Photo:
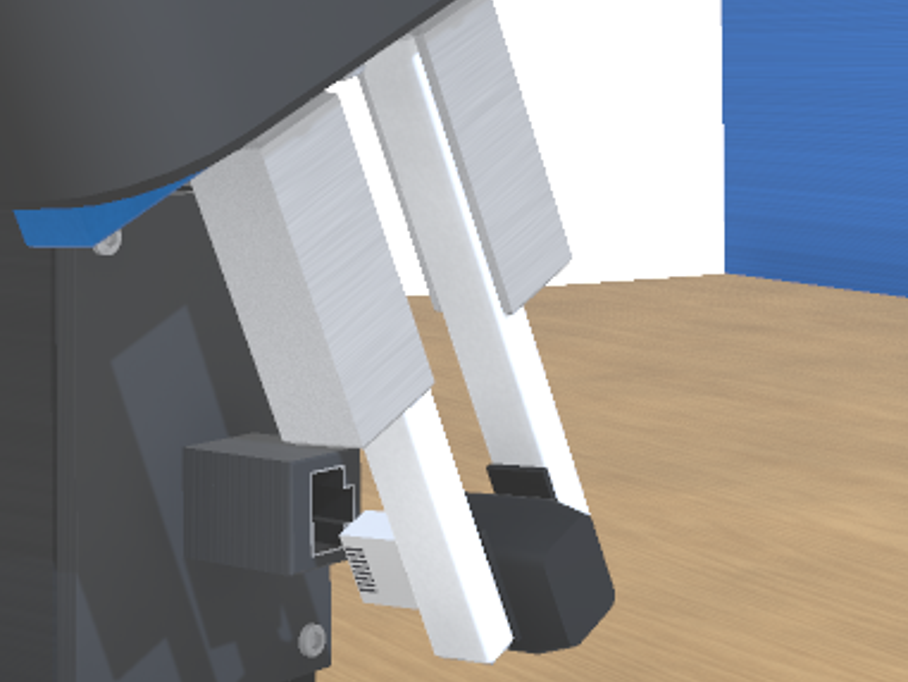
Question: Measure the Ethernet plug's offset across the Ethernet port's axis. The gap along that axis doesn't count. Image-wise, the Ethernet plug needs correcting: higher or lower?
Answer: Higher
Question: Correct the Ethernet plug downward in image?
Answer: No
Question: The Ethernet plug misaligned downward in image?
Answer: Yes
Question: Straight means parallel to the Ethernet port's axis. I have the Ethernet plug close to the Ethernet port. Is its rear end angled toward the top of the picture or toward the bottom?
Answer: Top
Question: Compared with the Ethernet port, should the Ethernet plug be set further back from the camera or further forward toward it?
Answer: Further forward
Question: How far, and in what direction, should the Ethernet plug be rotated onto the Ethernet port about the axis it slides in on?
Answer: 23 degrees clockwise
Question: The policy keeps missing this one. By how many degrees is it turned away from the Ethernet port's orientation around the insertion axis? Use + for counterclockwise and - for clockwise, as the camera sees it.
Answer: 23°
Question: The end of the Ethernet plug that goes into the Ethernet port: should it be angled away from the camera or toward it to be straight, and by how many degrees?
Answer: Toward the camera, 2°
